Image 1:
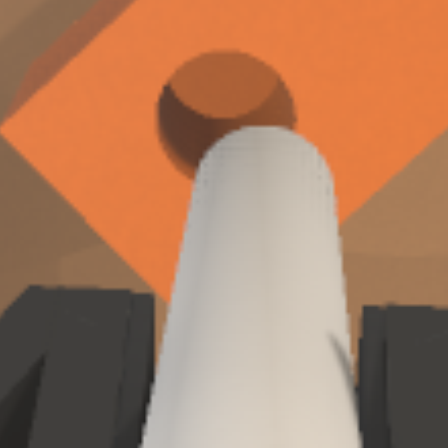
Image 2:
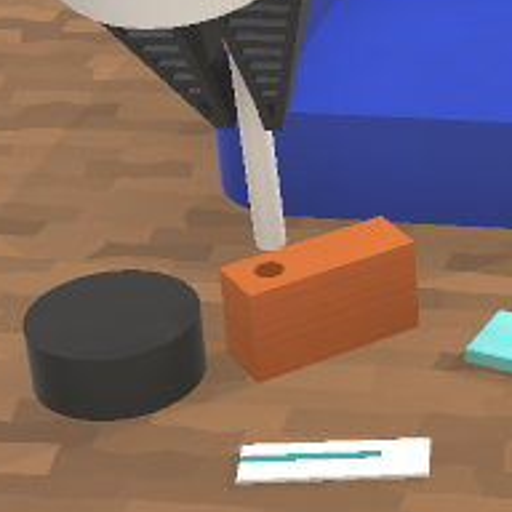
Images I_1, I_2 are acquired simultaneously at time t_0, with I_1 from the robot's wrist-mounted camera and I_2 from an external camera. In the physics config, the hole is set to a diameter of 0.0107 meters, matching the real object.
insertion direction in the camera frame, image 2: [0.01, 0.89, 0.46]
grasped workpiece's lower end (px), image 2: (271,244)
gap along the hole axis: 12 mm
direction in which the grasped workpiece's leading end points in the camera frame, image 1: [-0.07, -0.34, 0.94]
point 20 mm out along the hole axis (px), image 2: (264,217)
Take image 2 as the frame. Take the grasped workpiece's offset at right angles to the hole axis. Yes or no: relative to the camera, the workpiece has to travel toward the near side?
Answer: No
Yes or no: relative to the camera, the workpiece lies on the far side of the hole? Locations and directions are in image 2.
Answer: No
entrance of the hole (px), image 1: (226,120)
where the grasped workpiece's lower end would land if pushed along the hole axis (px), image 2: (274,274)
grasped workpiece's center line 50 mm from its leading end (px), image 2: (252,108)
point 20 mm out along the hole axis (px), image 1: (229,172)
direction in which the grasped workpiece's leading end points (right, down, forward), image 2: [0.05, 0.89, 0.46]
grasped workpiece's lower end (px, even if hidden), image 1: (264,192)
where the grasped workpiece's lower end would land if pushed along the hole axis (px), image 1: (260,161)
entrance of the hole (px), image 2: (269,269)
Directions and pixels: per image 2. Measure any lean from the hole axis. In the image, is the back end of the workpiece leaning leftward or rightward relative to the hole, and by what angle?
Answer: Leftward, 2°
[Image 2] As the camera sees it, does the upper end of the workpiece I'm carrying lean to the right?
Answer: No
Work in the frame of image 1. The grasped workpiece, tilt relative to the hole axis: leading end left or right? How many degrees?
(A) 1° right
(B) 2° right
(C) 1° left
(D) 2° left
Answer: B
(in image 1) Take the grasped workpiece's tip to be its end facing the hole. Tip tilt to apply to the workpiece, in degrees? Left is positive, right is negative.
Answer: +2°
